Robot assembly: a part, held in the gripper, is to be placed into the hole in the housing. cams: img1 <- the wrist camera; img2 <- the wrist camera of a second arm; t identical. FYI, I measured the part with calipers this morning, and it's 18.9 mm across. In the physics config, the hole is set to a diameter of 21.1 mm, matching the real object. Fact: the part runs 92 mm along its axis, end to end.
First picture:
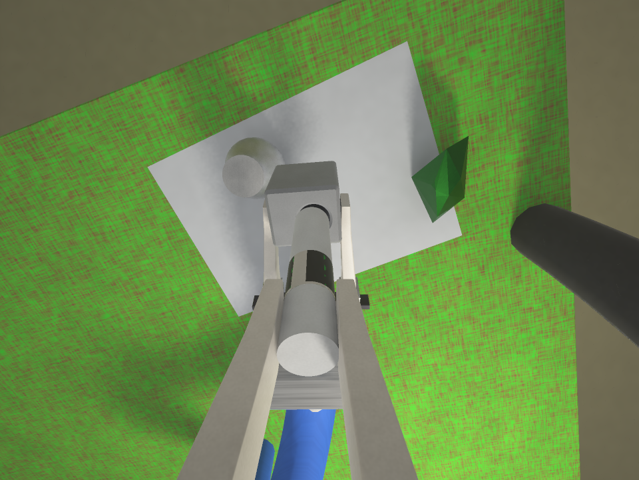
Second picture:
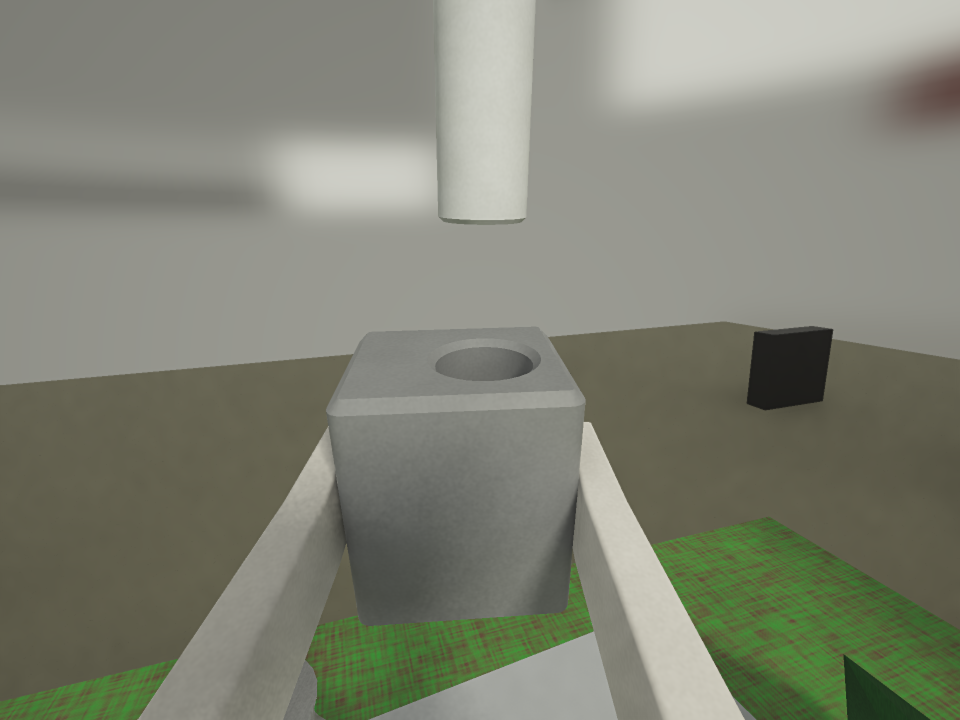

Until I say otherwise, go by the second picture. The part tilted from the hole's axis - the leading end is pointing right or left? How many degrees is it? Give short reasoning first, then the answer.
Leading end at [482, 221]
30 mm back along its center line: [483, 58]
If it were straight, that would be at [480, 57]
The difference has a component of 3.0 px right
At about 5.22 px/mm, that's 3.0 / 5.22 = 0.6 mm
Its back end leans asin(0.6 / 30) = 1° that way, so its leading end points left
Answer: 1° left

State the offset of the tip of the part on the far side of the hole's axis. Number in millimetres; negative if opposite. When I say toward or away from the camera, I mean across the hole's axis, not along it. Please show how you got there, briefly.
The second picture: leading end at [482, 221], hole at [484, 357]
The first picture: leading end at [311, 222], hole at [313, 219]
Let g be the gap along the axis, d the offset away from the second picture's camera, and s the offset to the right in the second picture
s ≈ -0.2 mm
In the second picture it looks 29.4 mm out along the axis: 0.93 g + 0.37 d = 29.4
In the first picture it looks 1.3 mm out along the axis: 0.45 g - 0.89 d - 0.06 s = 1.3
Solving: g = 26.8 mm, d = 12.1 mm
Answer: 12.1

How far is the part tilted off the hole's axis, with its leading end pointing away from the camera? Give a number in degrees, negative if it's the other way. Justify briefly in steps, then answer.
If it were straight, the part would be seen about 84° from end-on
It's seen about 85° from end-on
Its back end leans 85 - 84 = 1° away from the camera, so its leading end points toward the camera
Answer: -1
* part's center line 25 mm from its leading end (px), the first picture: [311, 244]
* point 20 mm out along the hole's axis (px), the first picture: [313, 235]
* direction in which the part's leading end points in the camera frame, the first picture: [-0.01, -0.50, 0.87]
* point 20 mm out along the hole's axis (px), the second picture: [483, 263]
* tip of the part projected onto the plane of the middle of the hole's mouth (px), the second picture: [483, 338]
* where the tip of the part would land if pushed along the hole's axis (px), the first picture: [313, 202]

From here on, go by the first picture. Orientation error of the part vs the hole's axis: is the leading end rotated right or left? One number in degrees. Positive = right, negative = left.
-1

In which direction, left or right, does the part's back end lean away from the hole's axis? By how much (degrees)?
1° right
